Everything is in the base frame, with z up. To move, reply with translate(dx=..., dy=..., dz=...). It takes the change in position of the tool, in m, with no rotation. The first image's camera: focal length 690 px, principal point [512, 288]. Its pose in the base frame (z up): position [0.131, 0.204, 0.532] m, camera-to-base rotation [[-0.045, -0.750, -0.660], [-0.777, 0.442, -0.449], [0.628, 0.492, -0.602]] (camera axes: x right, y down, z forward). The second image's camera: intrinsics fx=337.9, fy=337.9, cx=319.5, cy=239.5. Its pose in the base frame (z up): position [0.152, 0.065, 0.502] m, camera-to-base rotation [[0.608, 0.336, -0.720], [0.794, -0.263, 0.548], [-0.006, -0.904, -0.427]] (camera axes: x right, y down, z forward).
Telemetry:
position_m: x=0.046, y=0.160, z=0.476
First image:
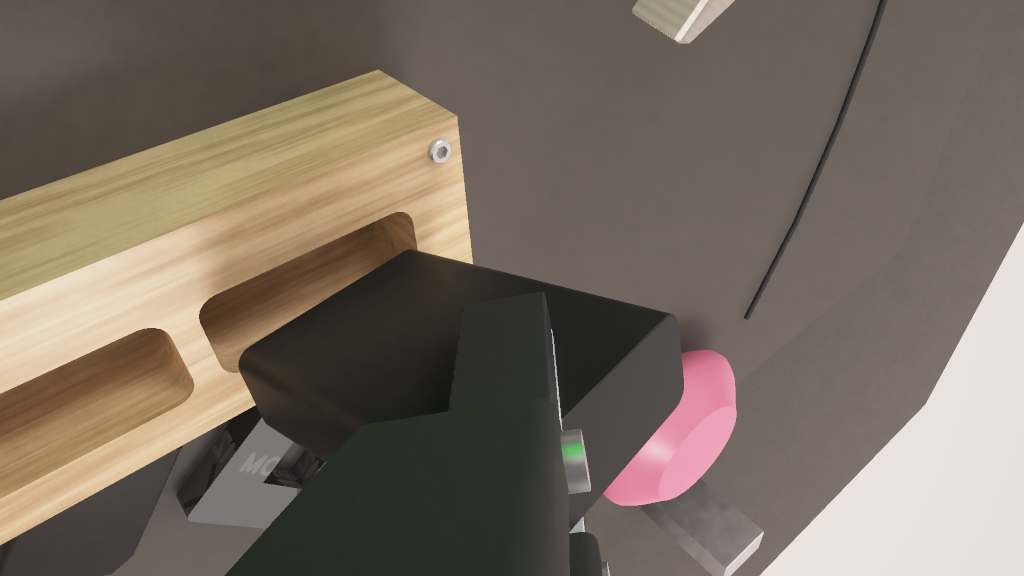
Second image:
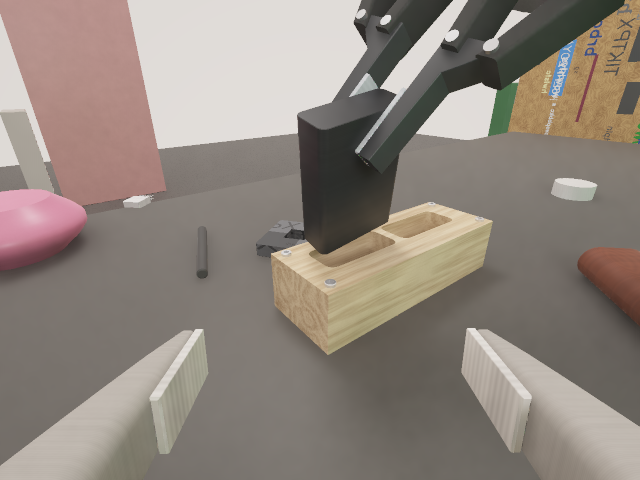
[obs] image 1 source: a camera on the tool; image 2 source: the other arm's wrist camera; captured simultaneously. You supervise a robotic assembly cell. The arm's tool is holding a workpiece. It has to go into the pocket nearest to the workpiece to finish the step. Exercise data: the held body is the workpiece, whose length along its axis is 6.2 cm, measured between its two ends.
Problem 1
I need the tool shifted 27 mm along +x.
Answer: translate(dx=0.027, dy=0.000, dz=0.000)
